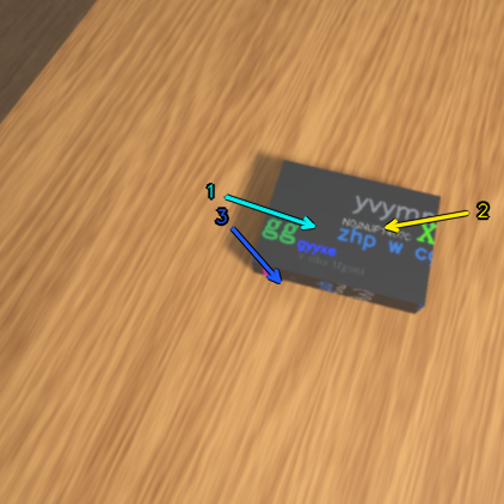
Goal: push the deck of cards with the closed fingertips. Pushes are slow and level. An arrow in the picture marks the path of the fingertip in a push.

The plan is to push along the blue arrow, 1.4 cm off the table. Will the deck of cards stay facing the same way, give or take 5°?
No.
